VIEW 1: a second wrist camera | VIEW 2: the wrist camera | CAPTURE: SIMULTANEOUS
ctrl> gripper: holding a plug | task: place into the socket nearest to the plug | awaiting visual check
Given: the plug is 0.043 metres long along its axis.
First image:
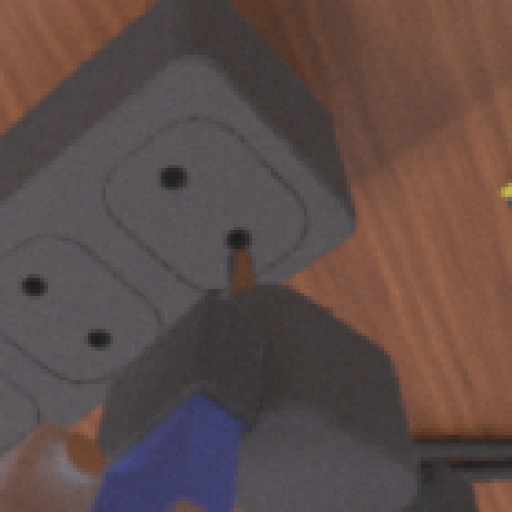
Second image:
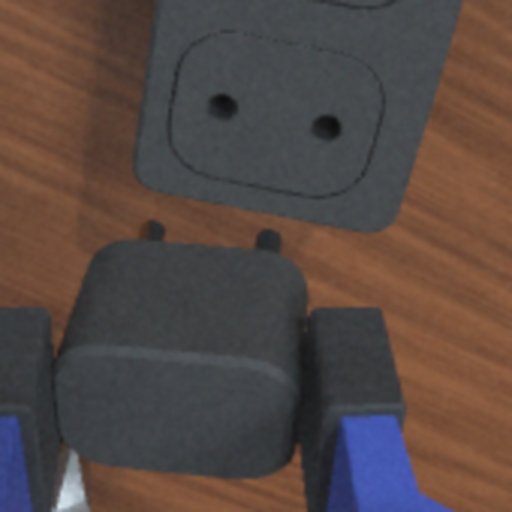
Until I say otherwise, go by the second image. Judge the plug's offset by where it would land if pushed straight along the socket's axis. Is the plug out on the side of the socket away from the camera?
Yes
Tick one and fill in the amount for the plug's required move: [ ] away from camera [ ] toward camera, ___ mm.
Toward camera, 9.4 mm
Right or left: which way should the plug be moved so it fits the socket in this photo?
right
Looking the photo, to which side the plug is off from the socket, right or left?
Left
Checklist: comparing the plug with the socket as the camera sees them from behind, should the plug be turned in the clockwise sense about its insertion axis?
Yes
